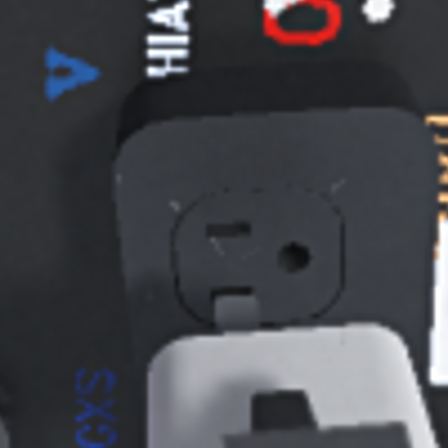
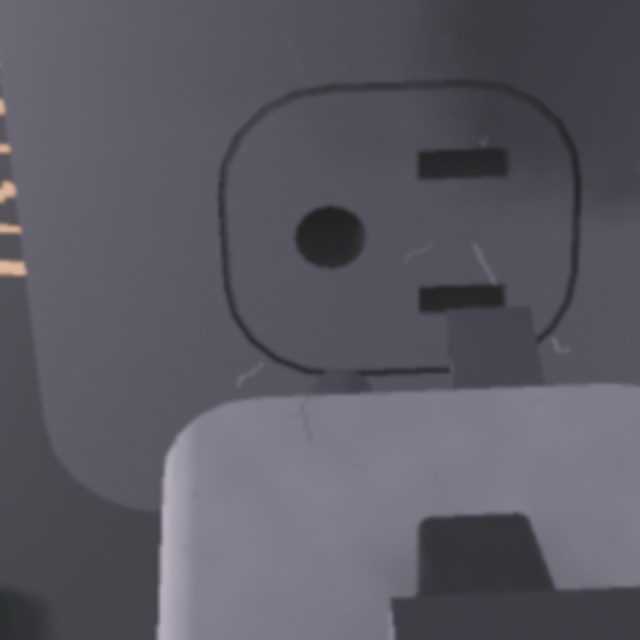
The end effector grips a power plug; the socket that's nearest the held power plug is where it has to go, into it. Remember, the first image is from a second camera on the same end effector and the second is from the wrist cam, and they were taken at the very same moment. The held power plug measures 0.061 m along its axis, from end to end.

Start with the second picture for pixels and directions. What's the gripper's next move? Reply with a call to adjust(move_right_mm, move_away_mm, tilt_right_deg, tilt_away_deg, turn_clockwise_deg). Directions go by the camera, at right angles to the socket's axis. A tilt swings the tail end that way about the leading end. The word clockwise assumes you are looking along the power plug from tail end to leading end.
adjust(0.1, -0.2, 0, 0, 0)
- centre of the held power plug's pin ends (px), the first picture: [270, 330]
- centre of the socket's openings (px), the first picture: [259, 260]
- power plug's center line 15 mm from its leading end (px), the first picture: [278, 386]
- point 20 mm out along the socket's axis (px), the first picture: [268, 322]
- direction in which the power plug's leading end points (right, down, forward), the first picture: [-0.08, -0.63, 0.78]
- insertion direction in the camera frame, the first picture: [-0.08, -0.63, 0.77]
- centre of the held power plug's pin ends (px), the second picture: [418, 388]
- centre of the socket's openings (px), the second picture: [401, 234]
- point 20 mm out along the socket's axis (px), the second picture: [417, 365]
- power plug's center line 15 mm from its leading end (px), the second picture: [432, 505]
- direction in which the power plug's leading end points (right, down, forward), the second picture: [-0.07, -0.63, 0.77]
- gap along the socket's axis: 22.8 mm
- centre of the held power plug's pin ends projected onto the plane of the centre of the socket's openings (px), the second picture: [400, 237]
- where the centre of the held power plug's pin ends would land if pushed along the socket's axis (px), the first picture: [259, 259]
